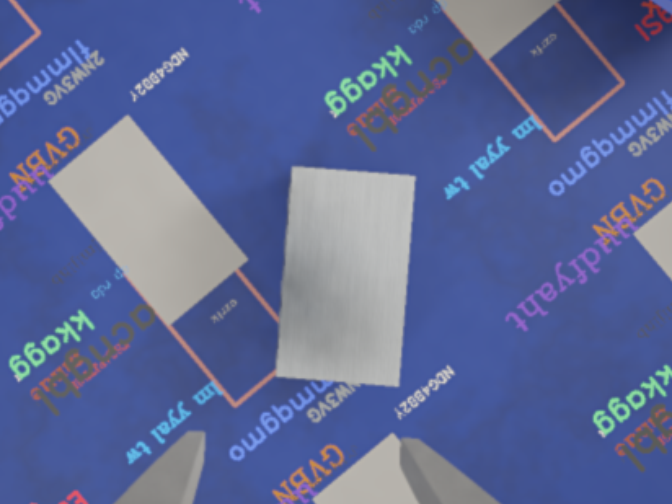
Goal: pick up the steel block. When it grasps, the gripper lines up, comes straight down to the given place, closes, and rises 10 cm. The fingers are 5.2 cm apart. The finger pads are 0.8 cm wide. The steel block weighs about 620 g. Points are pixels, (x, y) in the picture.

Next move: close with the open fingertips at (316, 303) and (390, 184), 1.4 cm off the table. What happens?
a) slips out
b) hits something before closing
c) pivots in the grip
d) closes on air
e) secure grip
b
